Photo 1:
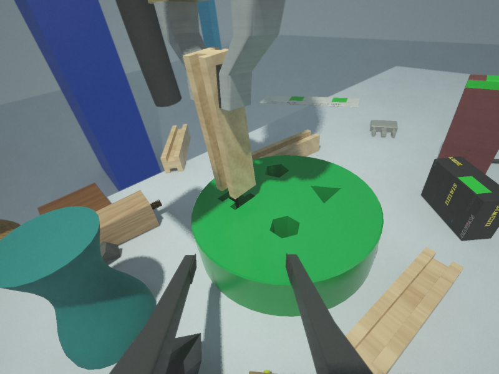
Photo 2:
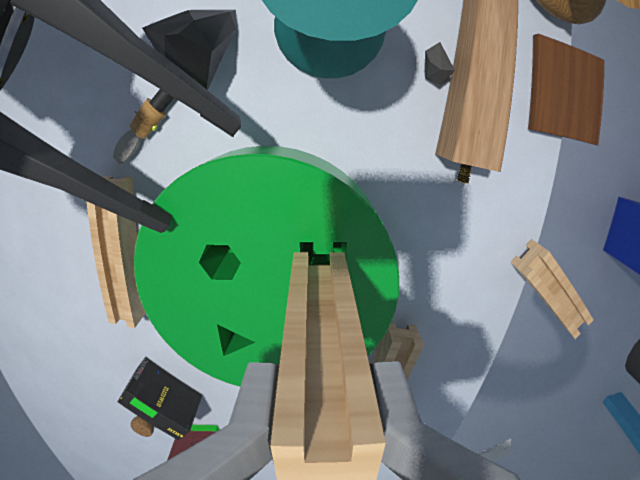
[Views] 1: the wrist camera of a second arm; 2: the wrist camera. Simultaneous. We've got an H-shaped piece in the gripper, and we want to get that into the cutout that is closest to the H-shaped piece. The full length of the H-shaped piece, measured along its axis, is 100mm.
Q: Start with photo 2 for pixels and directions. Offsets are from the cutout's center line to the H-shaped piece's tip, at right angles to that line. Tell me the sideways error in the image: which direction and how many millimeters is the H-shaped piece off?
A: Left, 2 mm
